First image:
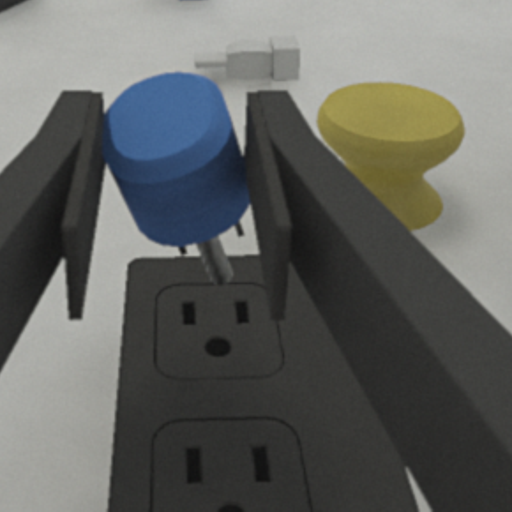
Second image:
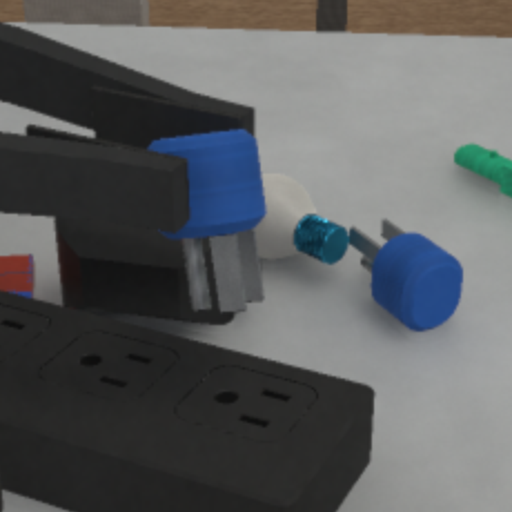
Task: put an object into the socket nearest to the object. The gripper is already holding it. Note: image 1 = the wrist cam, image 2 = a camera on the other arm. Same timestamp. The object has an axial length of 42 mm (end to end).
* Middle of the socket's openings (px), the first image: (216, 327)
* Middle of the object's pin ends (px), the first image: (215, 254)
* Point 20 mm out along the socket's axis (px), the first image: (215, 257)
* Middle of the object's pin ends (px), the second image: (223, 308)
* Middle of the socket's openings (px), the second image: (246, 402)
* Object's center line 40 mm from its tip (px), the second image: (199, 143)
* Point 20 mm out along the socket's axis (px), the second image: (246, 334)
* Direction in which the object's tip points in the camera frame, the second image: [0.12, 0.97, 0.23]
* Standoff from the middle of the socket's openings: 26 mm
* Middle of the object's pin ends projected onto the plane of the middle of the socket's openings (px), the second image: (225, 395)
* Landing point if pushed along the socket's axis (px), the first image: (216, 347)
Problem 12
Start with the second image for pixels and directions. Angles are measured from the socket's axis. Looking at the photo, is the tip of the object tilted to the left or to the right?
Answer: To the right.
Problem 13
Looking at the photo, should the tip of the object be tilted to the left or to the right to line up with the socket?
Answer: To the left.
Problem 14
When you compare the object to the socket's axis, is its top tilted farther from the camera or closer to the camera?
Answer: Farther
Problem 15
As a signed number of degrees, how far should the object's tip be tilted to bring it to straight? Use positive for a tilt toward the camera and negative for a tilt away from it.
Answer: -20°
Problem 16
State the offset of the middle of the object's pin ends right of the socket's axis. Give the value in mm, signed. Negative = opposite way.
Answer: -5
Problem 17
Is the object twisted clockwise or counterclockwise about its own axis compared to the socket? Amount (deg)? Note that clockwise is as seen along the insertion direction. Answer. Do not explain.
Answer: Counterclockwise, 8 degrees
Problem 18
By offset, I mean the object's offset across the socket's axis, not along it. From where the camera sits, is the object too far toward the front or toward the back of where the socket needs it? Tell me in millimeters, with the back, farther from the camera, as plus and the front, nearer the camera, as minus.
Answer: +3 mm
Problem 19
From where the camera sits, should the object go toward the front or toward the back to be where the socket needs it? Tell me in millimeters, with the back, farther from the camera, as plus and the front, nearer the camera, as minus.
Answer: -3 mm
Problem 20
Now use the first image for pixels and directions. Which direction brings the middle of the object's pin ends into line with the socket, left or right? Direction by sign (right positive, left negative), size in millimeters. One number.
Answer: 0
